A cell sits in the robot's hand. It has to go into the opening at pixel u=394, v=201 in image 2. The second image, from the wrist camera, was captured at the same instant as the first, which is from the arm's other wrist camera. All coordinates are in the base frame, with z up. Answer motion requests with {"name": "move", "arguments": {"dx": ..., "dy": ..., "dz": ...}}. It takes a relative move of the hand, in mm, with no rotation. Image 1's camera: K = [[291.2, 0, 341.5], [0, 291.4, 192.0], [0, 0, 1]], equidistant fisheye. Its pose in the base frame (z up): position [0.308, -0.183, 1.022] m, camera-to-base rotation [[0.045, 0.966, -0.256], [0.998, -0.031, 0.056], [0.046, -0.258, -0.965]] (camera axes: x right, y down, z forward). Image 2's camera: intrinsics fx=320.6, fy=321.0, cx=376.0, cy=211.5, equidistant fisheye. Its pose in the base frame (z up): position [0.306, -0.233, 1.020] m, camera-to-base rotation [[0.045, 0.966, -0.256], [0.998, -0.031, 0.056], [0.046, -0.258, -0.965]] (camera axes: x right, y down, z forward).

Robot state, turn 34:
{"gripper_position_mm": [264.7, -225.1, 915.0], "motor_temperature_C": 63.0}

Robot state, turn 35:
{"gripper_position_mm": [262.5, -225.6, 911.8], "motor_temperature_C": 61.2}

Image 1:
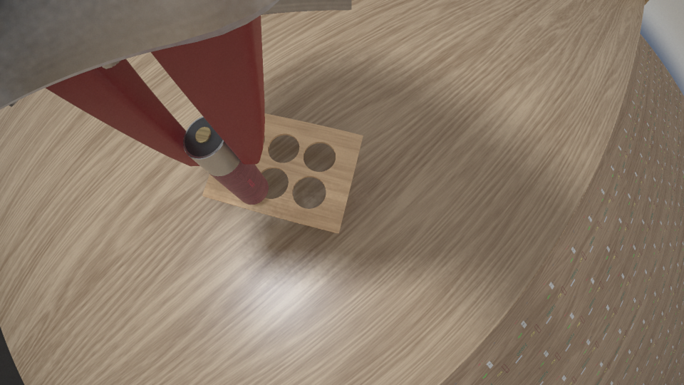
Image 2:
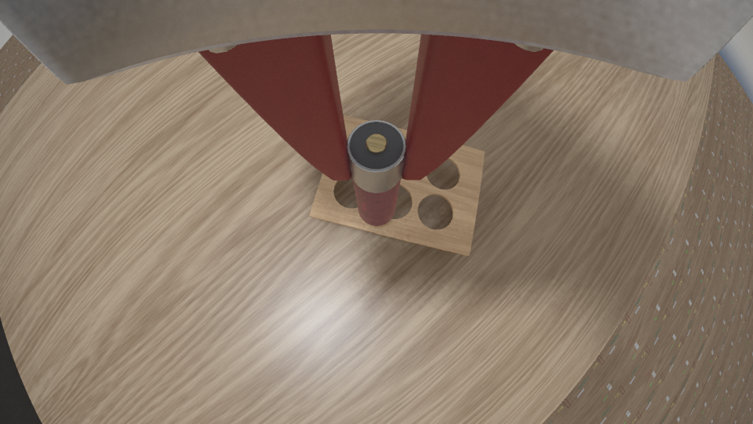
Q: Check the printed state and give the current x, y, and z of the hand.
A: [262.5, -225.6, 911.8]
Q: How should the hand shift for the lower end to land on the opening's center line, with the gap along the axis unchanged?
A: {"name": "move", "arguments": {"dx": -5.5, "dy": 9.6, "dz": 0.0}}
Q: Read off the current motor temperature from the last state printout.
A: 61.2 C
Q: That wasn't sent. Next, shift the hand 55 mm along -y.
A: {"name": "move", "arguments": {"dx": 0.0, "dy": -55.0, "dz": 0.0}}
